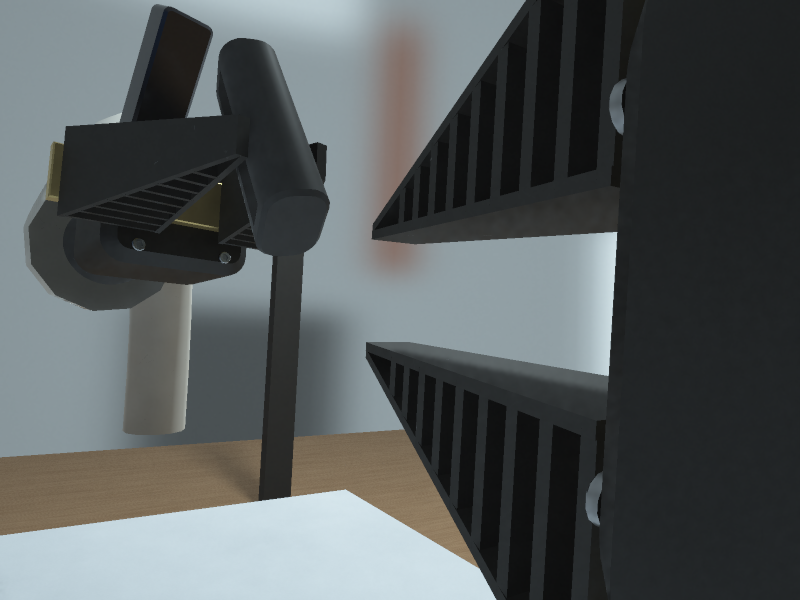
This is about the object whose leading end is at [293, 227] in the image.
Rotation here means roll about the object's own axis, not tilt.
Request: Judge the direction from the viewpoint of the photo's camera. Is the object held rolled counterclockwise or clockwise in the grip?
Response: Counterclockwise
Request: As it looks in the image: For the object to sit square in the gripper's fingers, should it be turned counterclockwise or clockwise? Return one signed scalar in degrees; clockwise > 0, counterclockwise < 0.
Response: 19
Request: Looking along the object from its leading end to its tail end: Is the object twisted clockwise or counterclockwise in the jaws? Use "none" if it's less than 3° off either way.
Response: Counterclockwise
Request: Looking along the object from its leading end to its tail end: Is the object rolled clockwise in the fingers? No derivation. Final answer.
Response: No
